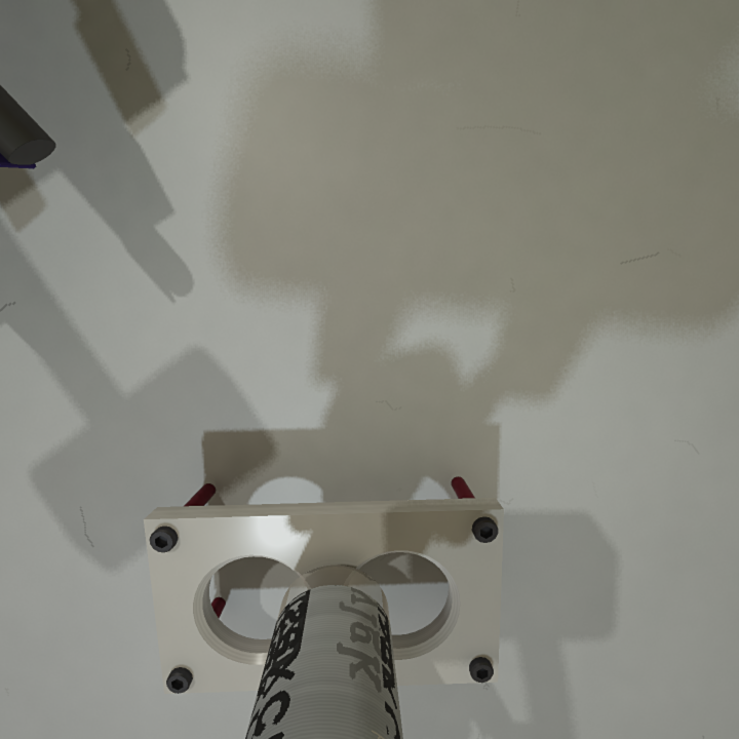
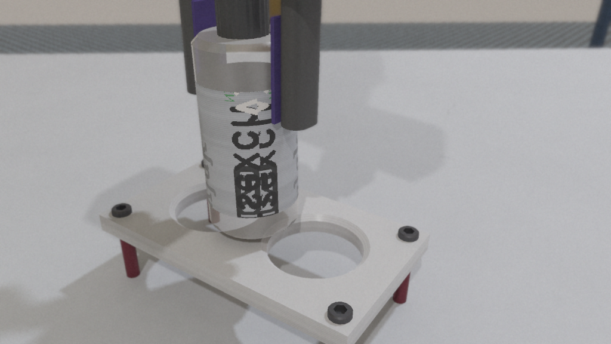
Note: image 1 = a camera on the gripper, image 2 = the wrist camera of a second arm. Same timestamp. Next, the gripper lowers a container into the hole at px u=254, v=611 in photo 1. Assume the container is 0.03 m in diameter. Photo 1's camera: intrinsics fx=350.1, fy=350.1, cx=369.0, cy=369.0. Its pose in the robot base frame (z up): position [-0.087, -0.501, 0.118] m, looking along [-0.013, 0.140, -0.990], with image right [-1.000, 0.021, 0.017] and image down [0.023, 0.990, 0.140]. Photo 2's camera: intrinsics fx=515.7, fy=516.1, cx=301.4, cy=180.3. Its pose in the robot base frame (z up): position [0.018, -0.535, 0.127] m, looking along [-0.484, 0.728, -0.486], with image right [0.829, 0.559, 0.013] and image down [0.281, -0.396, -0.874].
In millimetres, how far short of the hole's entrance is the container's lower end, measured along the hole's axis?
2.4 mm
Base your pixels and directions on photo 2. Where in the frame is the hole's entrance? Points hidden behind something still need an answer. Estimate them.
(315, 243)
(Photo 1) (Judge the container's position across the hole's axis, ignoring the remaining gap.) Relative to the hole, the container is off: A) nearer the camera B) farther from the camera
A
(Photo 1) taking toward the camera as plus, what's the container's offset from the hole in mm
+8.0 mm
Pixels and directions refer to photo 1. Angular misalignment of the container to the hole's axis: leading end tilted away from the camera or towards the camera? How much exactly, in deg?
away, 1°
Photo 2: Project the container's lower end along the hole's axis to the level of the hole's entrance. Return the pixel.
(254, 223)
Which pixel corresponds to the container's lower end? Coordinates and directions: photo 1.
(335, 608)
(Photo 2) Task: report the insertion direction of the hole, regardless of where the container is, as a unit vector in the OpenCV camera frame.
[-0.01, 0.87, 0.49]
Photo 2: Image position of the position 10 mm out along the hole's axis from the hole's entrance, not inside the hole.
(316, 217)
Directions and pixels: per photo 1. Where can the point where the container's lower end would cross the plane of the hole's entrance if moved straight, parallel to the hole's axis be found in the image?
(335, 602)
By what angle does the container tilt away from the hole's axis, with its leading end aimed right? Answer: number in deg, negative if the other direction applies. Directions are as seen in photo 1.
-1
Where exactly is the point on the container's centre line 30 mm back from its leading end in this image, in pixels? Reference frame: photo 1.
(325, 732)
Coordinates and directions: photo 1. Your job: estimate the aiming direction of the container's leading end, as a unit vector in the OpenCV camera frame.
[-0.04, -0.14, 0.99]
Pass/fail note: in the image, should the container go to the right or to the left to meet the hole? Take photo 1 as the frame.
To the left
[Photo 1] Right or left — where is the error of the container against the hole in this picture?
Right
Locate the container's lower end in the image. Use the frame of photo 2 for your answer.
(254, 217)
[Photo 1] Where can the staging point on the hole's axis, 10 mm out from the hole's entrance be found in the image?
(243, 642)
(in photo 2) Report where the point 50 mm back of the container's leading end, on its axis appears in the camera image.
(246, 74)
